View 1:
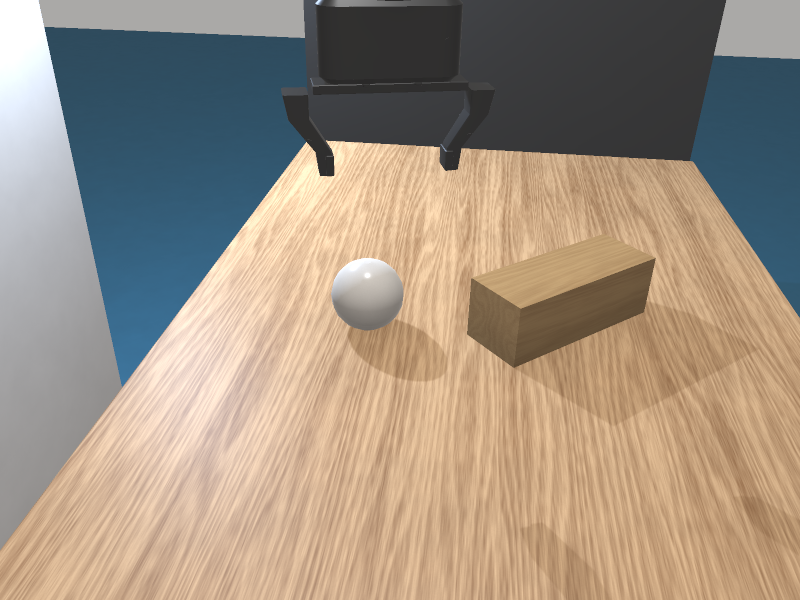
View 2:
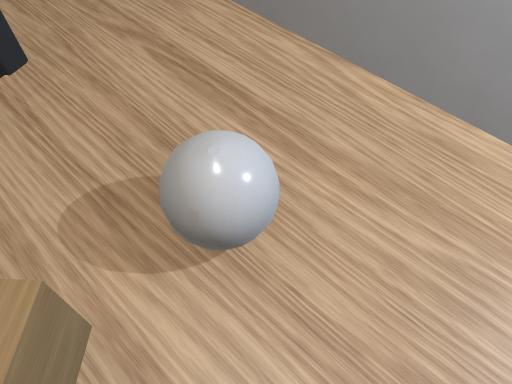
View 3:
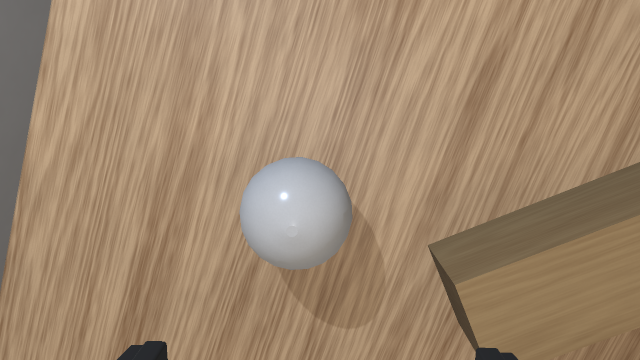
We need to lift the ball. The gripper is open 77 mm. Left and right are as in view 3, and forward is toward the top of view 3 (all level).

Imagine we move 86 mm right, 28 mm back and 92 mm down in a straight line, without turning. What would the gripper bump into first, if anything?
The block
